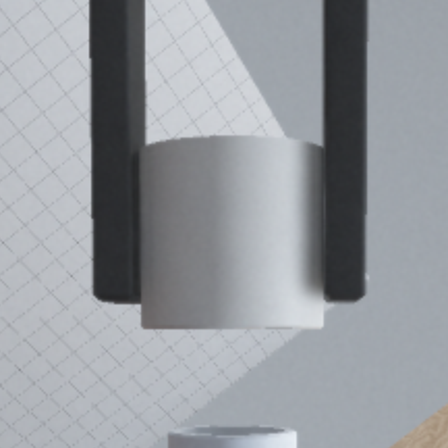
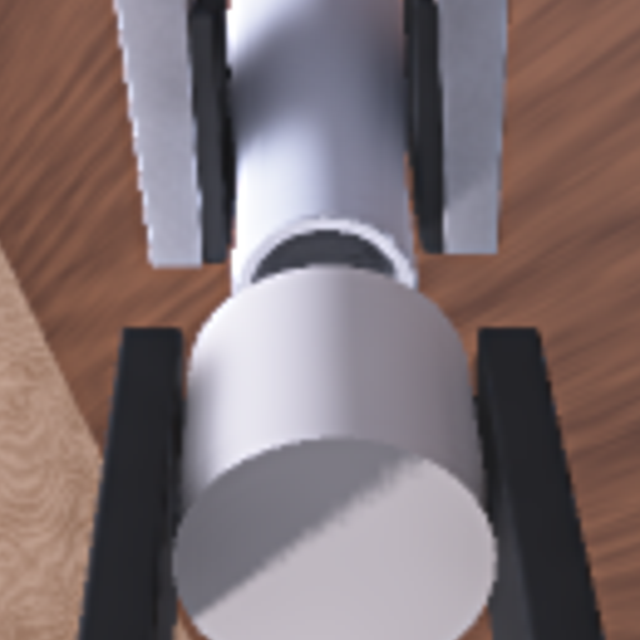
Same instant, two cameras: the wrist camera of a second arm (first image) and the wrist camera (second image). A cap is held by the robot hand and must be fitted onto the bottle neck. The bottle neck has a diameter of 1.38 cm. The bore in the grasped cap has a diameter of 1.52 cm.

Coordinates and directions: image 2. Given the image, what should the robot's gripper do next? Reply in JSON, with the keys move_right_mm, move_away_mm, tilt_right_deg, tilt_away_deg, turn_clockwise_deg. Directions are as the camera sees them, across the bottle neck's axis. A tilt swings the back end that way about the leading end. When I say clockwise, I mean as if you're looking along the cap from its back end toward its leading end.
{"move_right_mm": 0.0, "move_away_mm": 0.0, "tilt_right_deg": 0, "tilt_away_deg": 0, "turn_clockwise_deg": 0}
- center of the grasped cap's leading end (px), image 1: (232, 329)
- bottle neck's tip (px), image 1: (232, 430)
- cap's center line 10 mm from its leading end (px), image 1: (231, 233)
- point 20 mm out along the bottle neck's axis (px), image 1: (231, 241)
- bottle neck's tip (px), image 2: (325, 294)
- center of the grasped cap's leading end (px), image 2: (328, 380)
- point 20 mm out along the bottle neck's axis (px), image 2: (331, 466)
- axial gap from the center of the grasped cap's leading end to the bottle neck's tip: 10.8 mm
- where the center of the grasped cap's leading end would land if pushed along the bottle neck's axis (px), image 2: (325, 294)
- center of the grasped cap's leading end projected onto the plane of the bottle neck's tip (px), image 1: (232, 430)

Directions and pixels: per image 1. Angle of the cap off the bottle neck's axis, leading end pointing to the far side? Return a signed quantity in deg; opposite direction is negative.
0
